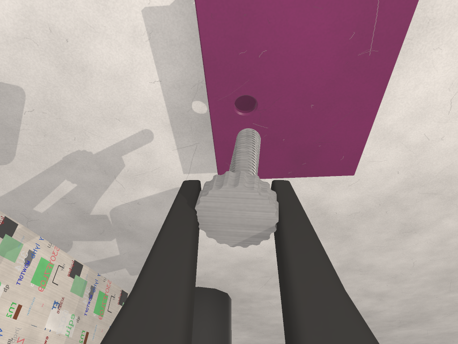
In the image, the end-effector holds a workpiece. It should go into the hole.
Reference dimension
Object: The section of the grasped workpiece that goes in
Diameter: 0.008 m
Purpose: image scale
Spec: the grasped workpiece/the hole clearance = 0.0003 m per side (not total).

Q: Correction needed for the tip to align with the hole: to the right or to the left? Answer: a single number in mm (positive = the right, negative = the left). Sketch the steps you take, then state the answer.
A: Tip at (248, 138), hole at (245, 105)
Gap along the axis ≈ 27.2 mm
Pushed straight in, it lands at (245, 89)
Its miss has a component of 1.3 px to the right
Scale that way ≈ 2.58 px/mm
Offset = 1.3 / 2.58 = 0.5 mm
Final answer: -0.5
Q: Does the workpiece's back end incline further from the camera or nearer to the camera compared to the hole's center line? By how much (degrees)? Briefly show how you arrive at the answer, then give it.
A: Tip at (248, 138)
30 mm back along its center line: (239, 198)
If it were straight, that would be at (253, 217)
The difference has a component of 16.2 px nearer to the camera
At about 2.26 px/mm, that's 16.2 / 2.26 = 7.2 mm
Its back end leans asin(7.2 / 30) = 14° that way, so its tip points further from the camera
Final answer: Nearer, 14°
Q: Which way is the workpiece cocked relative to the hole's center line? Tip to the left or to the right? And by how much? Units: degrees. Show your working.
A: Tip at (248, 138)
30 mm back along its center line: (239, 198)
If it were straight, that would be at (253, 217)
The difference has a component of 12.9 px to the left
At about 3.96 px/mm, that's 12.9 / 3.96 = 3.3 mm
Its back end leans asin(3.3 / 30) = 6° that way, so its tip points to the right
Final answer: Right, 6°
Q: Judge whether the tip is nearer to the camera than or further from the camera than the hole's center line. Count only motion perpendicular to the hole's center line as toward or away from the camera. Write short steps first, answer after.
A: Tip at (248, 138), hole at (245, 105)
Gap along the axis ≈ 27.2 mm
Pushed straight in, it lands at (245, 89)
Its miss has a component of 15.8 px nearer to the camera
Scale that way ≈ 2.15 px/mm
Offset = 15.8 / 2.15 = 7.3 mm
Final answer: Nearer
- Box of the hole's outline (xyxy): [234, 96, 256, 114]
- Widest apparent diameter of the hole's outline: 22 px
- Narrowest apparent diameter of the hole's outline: 18 px
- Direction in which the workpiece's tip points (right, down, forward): [0.13, -0.58, 0.81]
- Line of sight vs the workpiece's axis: 30°
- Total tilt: 15°
